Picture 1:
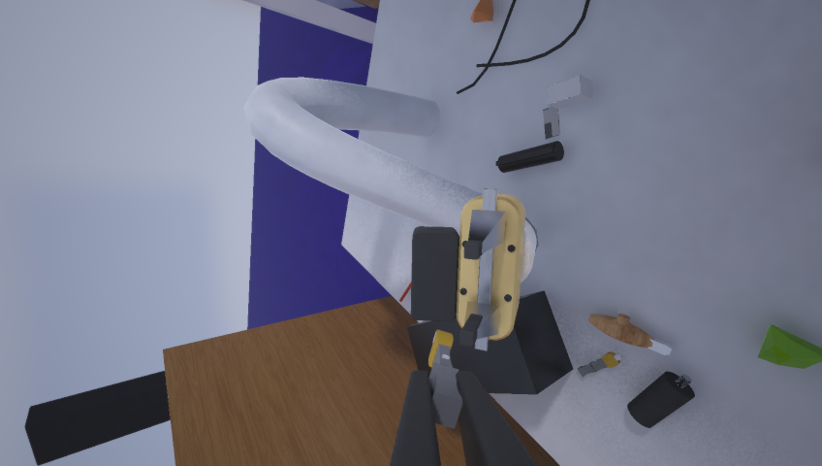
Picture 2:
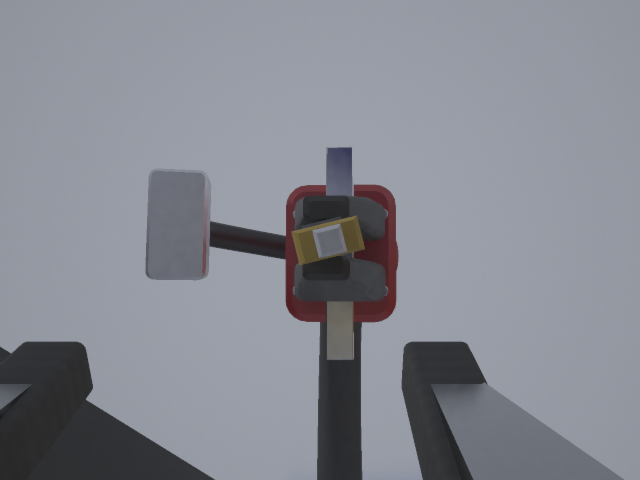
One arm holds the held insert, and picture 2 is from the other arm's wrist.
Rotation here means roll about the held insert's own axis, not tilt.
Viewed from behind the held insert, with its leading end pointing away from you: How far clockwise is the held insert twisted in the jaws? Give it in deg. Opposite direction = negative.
+14

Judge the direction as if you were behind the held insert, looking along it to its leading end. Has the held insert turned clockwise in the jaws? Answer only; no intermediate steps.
yes

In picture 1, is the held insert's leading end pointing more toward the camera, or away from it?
away

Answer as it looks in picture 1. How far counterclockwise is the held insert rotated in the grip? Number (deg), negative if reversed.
-14
